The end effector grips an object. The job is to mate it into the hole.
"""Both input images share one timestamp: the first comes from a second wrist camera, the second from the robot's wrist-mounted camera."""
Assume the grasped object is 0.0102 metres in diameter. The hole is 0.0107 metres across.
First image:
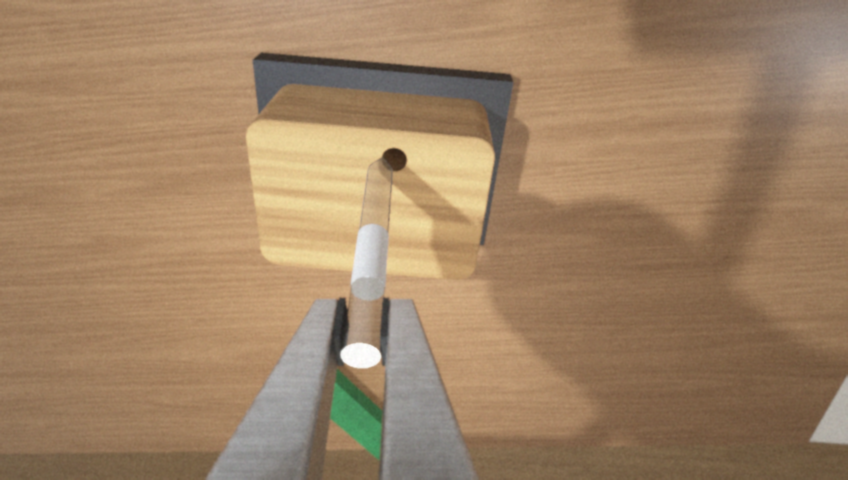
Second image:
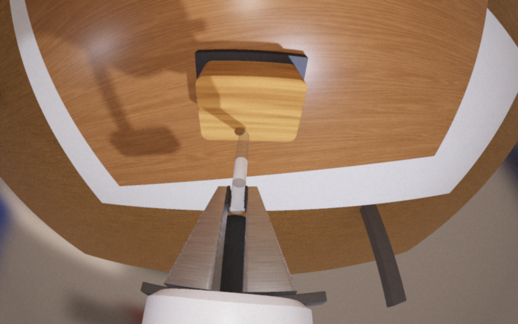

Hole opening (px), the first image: (394, 159)
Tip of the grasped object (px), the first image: (381, 160)
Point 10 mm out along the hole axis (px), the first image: (392, 170)
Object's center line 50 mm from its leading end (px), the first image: (373, 239)
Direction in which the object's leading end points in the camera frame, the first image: [0.00, -0.64, 0.77]
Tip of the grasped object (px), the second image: (244, 131)
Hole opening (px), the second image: (239, 131)
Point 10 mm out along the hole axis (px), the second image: (239, 137)
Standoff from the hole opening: 0.3 mm
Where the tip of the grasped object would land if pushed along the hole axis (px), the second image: (244, 131)
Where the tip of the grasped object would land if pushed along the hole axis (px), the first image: (381, 159)
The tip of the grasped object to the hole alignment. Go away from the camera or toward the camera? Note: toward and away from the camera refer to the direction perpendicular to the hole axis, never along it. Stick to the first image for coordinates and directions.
Toward
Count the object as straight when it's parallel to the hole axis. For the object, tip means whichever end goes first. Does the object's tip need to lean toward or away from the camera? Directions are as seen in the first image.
It needs to lean away from the camera.
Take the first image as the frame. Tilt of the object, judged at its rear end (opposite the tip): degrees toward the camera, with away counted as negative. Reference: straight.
-5°
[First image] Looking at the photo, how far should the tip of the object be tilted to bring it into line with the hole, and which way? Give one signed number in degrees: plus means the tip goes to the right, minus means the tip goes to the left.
4°
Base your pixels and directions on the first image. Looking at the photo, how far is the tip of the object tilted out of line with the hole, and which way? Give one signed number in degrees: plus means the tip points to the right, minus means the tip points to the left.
-4°
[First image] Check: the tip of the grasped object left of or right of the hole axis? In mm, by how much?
Left, 5.1 mm
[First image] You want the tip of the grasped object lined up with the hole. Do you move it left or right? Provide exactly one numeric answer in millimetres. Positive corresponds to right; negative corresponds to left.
5.1
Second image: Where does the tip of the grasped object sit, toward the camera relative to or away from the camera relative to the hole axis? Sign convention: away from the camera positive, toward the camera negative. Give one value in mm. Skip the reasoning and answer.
-0.6
